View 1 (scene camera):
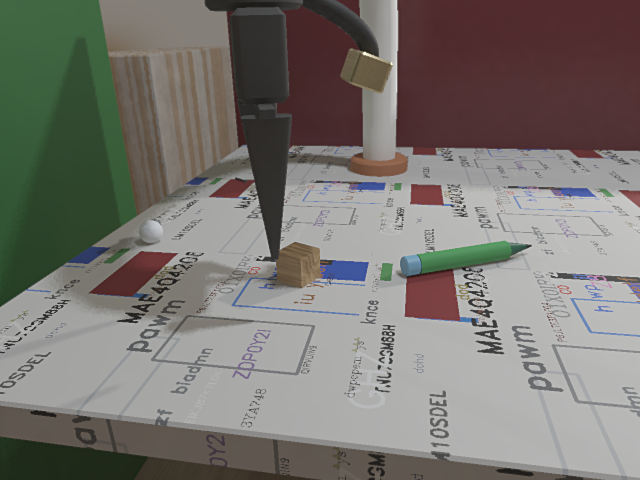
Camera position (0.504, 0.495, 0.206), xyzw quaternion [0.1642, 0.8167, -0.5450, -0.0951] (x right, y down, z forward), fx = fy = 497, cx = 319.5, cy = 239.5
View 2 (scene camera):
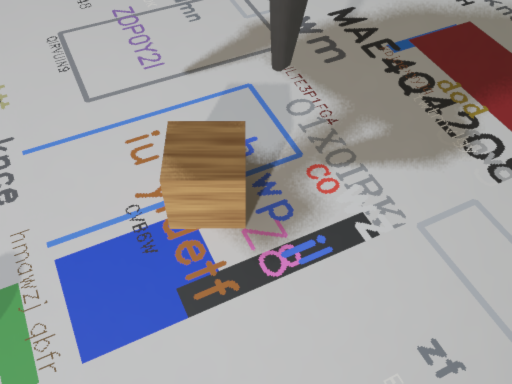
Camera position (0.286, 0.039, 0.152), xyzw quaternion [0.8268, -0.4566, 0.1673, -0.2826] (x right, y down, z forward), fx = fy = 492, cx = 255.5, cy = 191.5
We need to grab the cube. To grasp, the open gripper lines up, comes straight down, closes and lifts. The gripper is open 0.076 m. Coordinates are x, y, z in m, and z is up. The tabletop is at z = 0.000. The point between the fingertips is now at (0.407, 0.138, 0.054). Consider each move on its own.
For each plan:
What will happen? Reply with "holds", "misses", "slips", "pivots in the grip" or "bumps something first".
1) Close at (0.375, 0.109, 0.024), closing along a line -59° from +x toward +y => holds
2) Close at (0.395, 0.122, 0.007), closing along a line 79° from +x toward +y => slips
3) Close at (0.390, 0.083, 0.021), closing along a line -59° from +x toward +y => bumps something first
